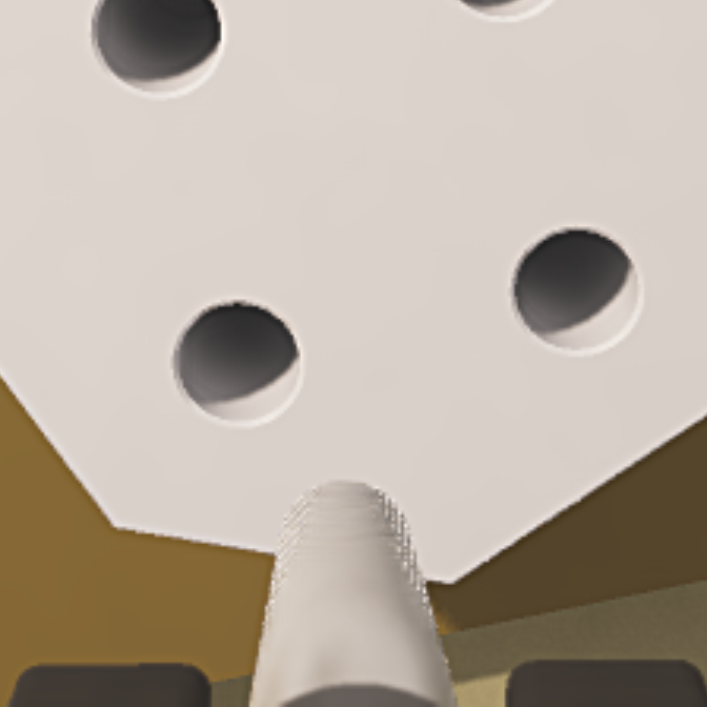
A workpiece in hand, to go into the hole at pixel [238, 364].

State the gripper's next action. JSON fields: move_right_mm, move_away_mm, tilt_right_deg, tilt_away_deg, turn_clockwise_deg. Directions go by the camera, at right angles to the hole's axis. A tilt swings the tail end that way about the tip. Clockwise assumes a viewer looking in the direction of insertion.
{"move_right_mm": -10.7, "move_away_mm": -7.2, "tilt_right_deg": 1, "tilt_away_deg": 16, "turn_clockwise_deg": 0}
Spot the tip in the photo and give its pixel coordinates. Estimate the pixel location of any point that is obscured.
(345,547)
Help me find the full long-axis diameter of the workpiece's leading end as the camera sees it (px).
124
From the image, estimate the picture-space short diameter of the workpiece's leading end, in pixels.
119
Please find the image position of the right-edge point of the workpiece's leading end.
(404,551)
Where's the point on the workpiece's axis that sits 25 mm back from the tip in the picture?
(347,597)
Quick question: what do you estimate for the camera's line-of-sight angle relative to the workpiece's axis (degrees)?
8.1
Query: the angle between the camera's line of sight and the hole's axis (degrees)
19.5
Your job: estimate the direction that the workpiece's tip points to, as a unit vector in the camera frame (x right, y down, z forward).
[0.02, 0.15, 0.99]
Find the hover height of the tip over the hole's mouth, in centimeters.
2.3
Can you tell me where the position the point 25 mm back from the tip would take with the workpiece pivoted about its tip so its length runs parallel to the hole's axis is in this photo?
(345,694)
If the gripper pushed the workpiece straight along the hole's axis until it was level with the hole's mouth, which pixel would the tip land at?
(344,444)
